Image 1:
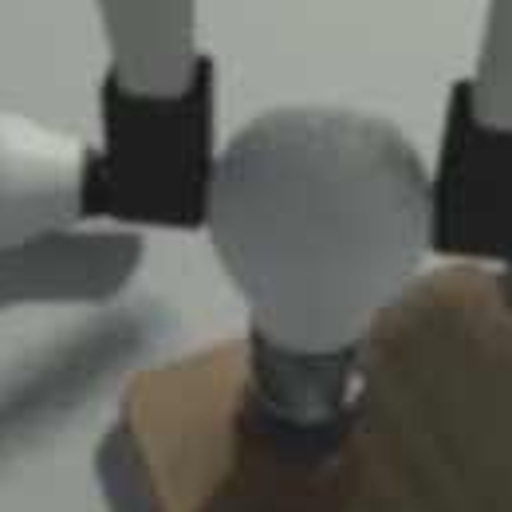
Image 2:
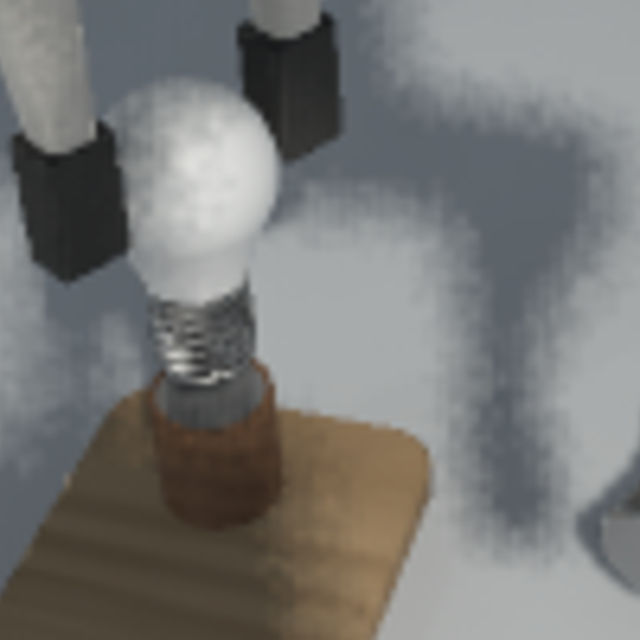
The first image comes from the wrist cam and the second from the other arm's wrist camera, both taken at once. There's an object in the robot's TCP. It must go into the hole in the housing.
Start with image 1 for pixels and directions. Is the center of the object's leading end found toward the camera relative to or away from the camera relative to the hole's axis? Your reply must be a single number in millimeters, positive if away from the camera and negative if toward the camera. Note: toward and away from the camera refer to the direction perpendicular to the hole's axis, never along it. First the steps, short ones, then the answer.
Image 1: bottom at (303, 377), hole at (300, 411)
Image 2: bottom at (206, 351), hole at (210, 391)
Let g be the gap along the axis, d the offset away from image 1's camera, and s the offset to the right in image 1
s ≈ 0.0 mm
In image 1 it looks 4.1 mm out along the axis: 0.56 g + 0.83 d = 4.1
In image 2 it looks 5.3 mm out along the axis: 0.75 g - 0.55 d - 0.37 s = 5.3
Solving: g = 7.2 mm, d = 0.1 mm
Answer: 0.1
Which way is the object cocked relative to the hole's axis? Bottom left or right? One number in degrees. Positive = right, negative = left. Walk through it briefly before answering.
Bottom at (303, 377)
30 mm back along its center line: (320, 203)
If it were straight, that would be at (320, 202)
The difference has a component of 0.1 px left
At about 9.56 px/mm, that's 0.1 / 9.56 = 0.0 mm
Its top leans asin(0.0 / 30) = 0° that way
Answer: 0
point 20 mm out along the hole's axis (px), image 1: (310, 310)
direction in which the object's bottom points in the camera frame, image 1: [-0.05, 0.78, 0.63]
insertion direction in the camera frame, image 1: [-0.05, 0.78, 0.63]
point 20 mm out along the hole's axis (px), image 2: (196, 275)
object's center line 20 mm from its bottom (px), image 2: (190, 231)
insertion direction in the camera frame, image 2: [0.07, 0.81, 0.58]
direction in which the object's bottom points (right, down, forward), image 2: [0.08, 0.81, 0.58]
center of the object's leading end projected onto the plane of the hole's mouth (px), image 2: (211, 391)
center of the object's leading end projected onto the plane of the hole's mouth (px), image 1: (300, 411)
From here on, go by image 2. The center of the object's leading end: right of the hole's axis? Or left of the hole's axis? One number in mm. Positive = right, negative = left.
0.1
